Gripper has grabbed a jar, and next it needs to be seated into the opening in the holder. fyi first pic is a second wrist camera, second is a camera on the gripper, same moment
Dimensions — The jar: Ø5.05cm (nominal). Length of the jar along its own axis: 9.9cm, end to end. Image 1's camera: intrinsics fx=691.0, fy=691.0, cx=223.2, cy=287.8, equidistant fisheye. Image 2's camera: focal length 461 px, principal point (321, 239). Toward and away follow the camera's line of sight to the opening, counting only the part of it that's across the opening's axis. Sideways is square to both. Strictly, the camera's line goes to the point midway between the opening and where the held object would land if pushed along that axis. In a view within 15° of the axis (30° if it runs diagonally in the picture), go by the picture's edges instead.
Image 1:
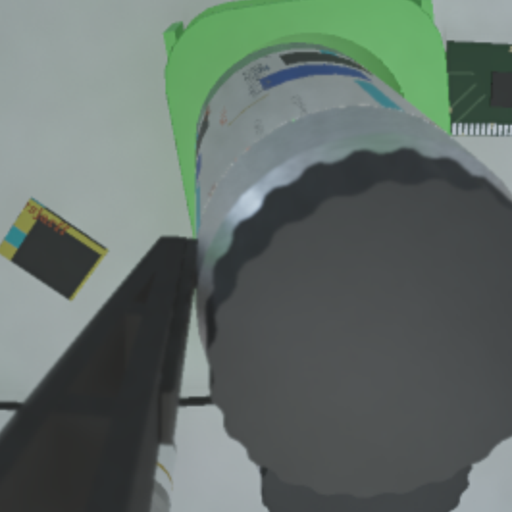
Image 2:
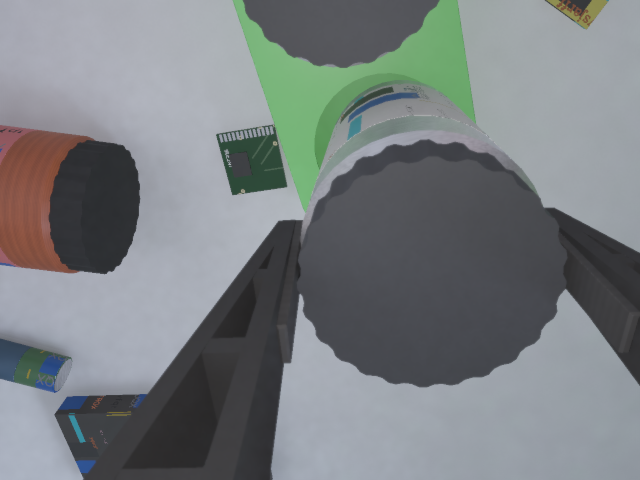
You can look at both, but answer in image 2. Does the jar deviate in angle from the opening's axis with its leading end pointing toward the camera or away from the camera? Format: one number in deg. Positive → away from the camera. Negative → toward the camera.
2
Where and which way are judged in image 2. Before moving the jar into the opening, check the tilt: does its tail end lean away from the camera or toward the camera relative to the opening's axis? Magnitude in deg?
toward, 2°
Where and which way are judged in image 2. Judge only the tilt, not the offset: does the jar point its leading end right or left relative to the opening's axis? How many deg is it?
right, 2°
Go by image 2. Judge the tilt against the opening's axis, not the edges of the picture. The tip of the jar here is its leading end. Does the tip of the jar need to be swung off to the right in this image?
No.
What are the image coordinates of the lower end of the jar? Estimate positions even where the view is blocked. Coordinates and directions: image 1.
(295, 139)
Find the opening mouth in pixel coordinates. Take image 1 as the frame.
(311, 133)
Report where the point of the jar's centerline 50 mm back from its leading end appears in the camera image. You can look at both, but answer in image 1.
(331, 213)
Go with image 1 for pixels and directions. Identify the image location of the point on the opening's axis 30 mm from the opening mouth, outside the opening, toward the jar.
(325, 165)
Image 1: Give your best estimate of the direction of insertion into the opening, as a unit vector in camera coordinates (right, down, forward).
[0.01, -0.45, 0.89]
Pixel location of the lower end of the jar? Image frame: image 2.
(397, 150)
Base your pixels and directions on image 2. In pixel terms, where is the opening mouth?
(382, 145)
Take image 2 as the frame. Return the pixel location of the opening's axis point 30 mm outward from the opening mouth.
(389, 168)
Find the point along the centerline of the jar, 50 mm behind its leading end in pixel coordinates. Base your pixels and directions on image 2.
(407, 195)
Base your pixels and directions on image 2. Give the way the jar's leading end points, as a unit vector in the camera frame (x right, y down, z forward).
[0.09, -0.43, 0.90]
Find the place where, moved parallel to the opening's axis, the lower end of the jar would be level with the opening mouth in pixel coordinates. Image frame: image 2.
(395, 144)
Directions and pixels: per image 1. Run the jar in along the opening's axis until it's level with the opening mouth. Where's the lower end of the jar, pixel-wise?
(292, 132)
